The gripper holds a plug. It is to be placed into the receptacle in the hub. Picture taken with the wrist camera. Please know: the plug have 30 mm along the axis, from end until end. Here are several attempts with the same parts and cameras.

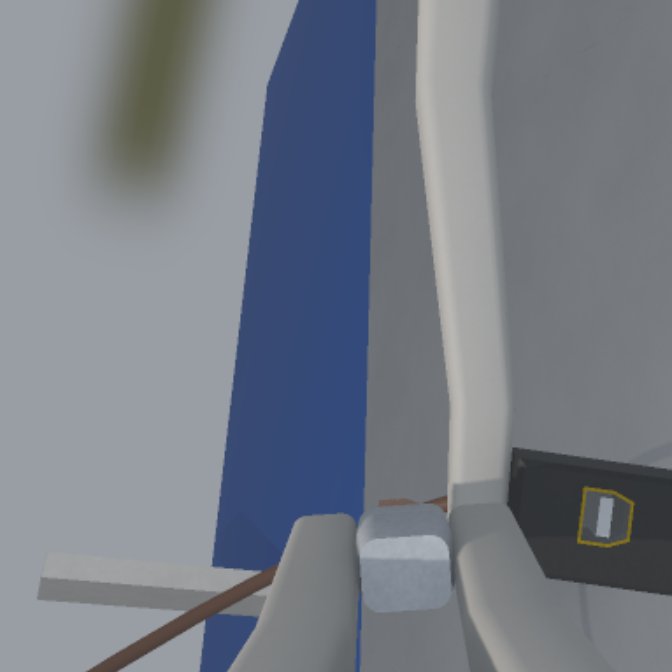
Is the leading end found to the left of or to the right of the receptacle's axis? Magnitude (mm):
33.7 mm left

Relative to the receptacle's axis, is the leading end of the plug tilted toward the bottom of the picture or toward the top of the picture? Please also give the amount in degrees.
0°

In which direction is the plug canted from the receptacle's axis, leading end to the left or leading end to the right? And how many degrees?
0°

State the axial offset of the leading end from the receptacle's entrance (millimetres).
1.6

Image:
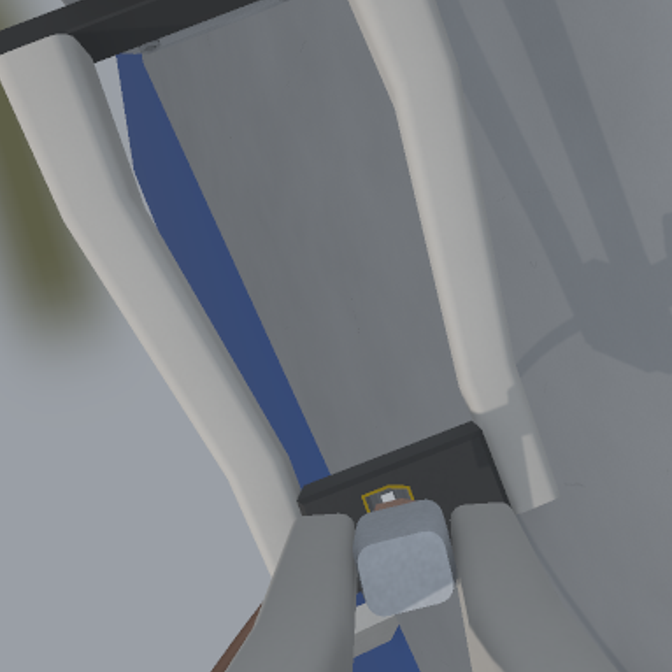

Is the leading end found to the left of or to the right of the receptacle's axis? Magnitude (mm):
1.4 mm right

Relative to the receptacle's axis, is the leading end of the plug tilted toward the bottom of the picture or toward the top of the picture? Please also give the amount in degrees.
0°

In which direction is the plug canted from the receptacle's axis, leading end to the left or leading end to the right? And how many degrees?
1° right

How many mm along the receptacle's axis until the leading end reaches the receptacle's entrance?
Can't tell exactly from nearly end-on: roughly 7 to 23 mm. A side view would help.

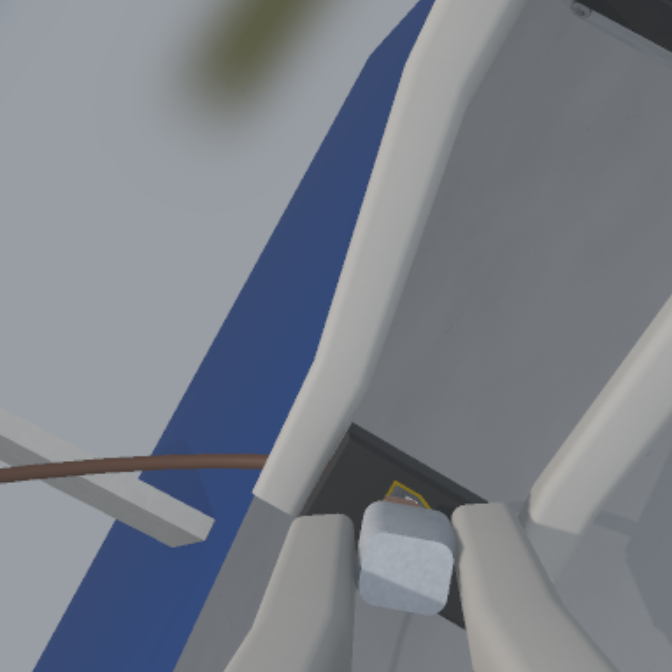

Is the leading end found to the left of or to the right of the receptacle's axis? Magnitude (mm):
0.1 mm left

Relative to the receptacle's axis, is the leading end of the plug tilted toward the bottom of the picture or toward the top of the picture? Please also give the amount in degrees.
0°

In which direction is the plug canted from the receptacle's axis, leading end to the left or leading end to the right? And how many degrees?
0°

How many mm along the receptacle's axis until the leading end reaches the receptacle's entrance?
Can't tell exactly from nearly end-on: roughly 1 to 17 mm. A side view would help.

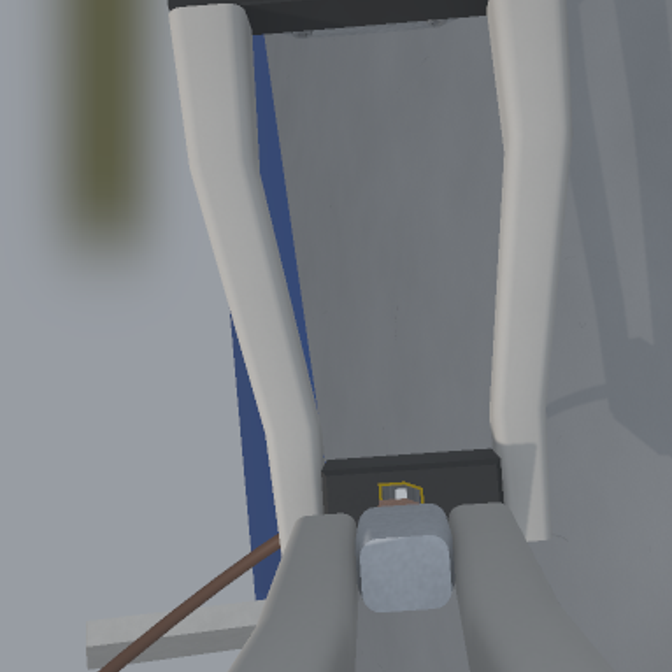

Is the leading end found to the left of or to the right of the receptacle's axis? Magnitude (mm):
0.1 mm left

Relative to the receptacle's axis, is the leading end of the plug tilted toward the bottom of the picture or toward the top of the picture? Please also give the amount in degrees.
0°

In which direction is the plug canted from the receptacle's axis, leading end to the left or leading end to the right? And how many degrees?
0°

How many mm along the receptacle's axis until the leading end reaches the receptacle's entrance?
Can't tell exactly from nearly end-on: roughly 22 to 40 mm. A side view would help.

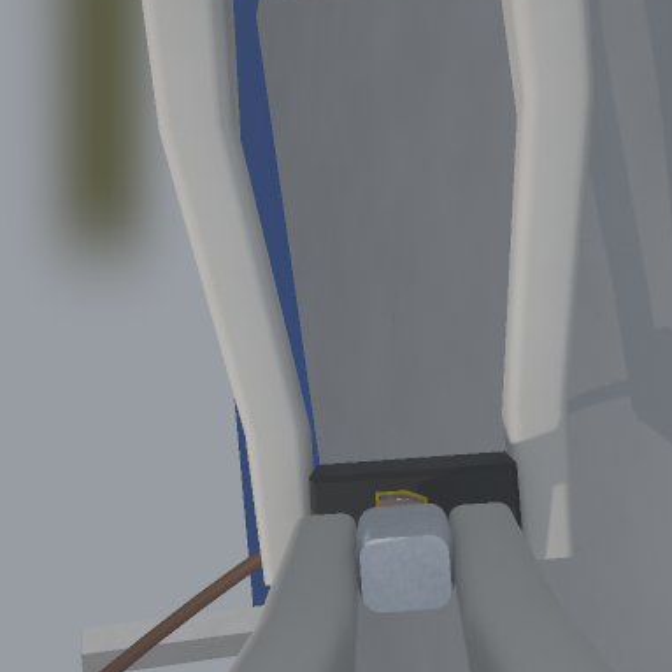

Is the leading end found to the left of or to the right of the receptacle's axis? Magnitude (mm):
0.0 mm

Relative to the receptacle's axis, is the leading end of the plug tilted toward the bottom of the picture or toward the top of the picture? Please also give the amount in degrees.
0°

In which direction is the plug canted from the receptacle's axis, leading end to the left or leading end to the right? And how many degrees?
0°

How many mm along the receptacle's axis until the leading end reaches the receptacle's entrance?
Can't tell exactly from nearly end-on: roughly 0 to 15 mm. A side view would help.

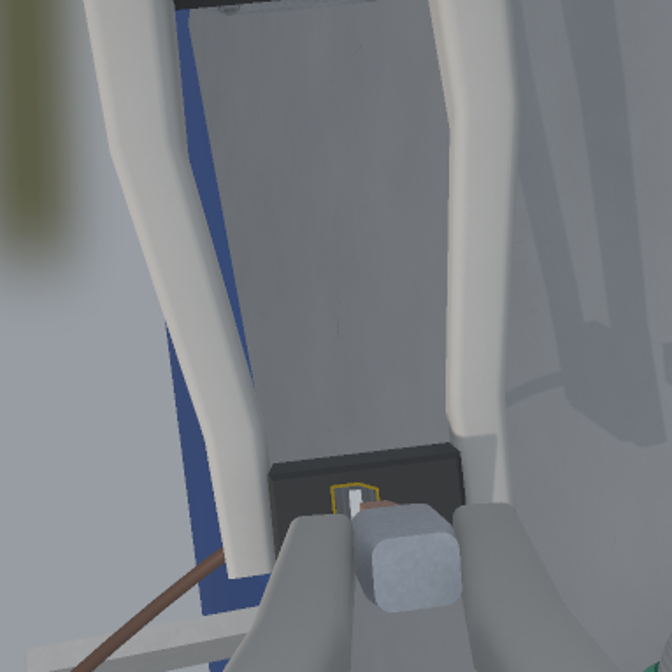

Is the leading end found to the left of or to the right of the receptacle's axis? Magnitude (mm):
3.9 mm right

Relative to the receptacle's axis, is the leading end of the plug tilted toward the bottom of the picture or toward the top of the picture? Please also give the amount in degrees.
0°

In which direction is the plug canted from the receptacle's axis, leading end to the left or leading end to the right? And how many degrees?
5° left

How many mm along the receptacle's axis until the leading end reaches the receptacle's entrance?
Can't tell exactly from nearly end-on: roughly 10 to 27 mm. A side view would help.

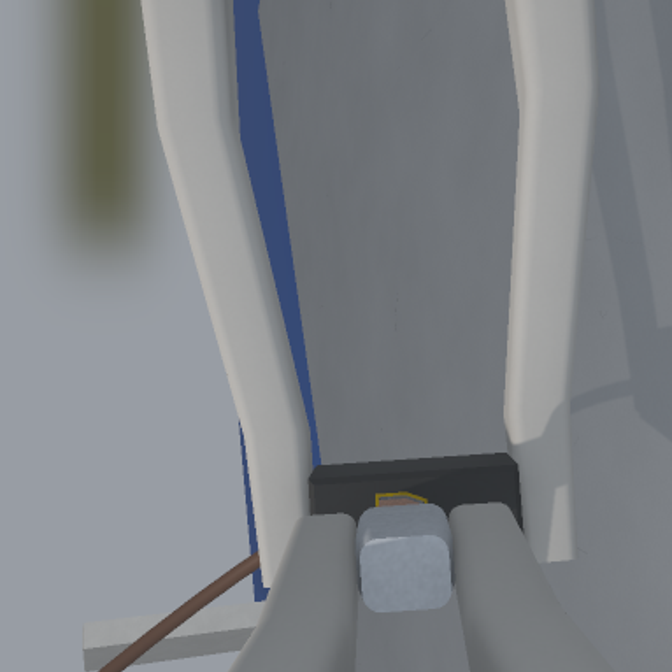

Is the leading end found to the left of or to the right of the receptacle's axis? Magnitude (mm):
0.0 mm

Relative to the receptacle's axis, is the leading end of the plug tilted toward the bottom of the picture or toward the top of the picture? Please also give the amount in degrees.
0°

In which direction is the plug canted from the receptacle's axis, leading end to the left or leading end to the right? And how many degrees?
0°

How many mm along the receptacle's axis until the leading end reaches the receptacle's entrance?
Can't tell exactly from nearly end-on: roughly 0 to 13 mm. A side view would help.
